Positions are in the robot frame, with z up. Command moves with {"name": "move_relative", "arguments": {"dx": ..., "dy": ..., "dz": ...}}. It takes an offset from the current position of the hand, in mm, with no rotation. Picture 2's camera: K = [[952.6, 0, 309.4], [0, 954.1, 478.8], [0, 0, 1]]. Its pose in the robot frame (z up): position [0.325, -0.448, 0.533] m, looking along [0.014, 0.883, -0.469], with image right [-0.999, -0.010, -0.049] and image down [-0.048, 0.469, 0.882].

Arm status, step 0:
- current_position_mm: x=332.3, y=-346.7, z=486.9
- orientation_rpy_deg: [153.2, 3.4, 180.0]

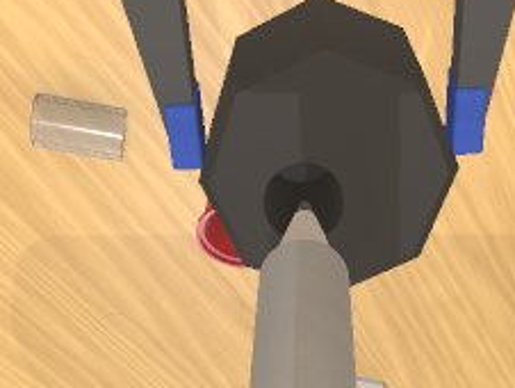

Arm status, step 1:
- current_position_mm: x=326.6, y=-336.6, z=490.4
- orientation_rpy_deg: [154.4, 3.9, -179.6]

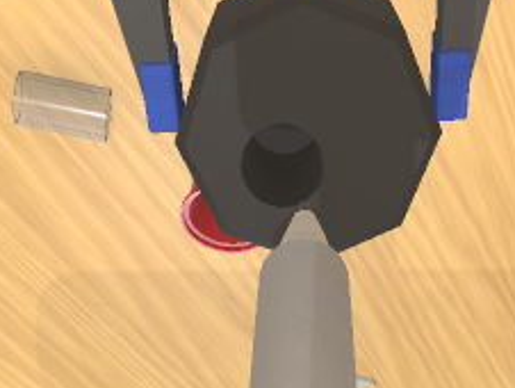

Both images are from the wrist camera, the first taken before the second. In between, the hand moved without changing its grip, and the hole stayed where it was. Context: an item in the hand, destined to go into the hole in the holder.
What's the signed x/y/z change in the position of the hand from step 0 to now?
x=-5.7, y=10.1, z=3.5
